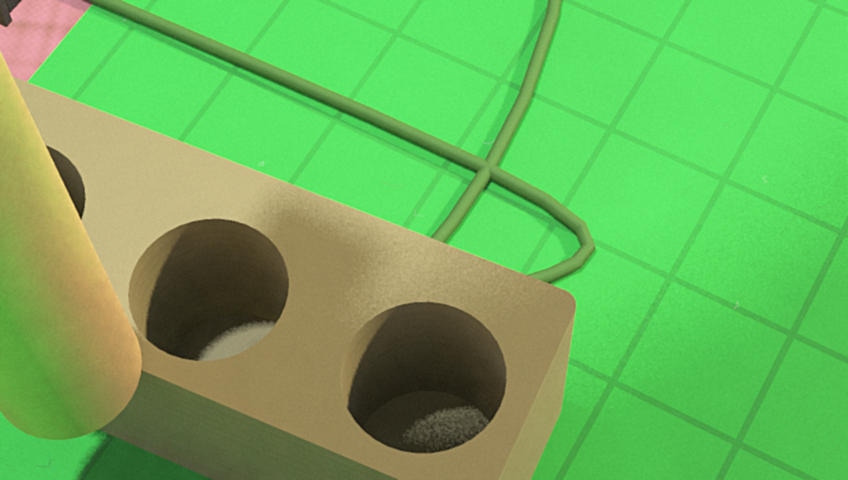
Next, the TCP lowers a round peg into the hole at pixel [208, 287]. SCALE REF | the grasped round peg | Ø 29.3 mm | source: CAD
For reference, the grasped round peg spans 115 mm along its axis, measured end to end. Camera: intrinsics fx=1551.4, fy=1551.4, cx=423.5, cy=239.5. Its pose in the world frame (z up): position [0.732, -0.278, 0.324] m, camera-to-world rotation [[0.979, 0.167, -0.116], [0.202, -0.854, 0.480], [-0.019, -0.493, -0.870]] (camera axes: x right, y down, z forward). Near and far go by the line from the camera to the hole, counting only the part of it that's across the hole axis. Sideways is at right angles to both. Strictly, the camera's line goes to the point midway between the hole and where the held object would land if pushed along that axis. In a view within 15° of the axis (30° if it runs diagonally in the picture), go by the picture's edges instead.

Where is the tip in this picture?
[66, 368]
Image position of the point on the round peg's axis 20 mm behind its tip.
[40, 325]
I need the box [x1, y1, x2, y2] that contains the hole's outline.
[128, 218, 288, 360]
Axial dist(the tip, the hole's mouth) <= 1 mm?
yes
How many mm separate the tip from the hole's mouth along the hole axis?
0.6 mm
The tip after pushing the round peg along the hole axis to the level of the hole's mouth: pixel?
[67, 370]
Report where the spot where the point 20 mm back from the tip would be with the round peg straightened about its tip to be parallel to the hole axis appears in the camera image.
[42, 322]
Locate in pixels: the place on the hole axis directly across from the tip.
[208, 286]
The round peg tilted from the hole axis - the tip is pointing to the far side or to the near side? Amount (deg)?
1 degree to the far side
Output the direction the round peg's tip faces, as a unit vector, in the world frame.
[0.01, 0.03, -1.00]
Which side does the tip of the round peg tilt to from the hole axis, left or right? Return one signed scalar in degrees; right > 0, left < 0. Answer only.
1
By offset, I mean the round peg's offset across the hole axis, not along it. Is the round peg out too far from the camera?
No
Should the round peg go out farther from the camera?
Yes
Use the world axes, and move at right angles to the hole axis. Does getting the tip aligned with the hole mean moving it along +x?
yes
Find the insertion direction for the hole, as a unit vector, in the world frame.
[0.00, 0.00, -1.00]
